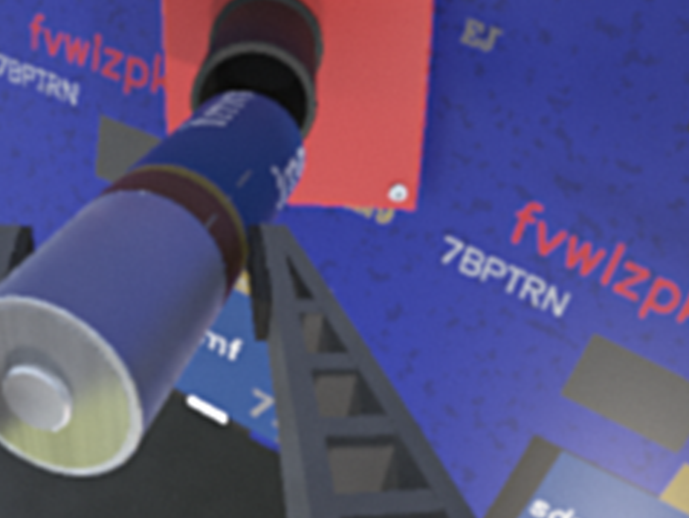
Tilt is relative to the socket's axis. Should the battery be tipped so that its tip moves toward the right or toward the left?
Its tip should move toward the left.

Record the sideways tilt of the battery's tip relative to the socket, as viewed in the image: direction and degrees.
Right, 12°

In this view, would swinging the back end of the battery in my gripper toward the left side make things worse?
Yes
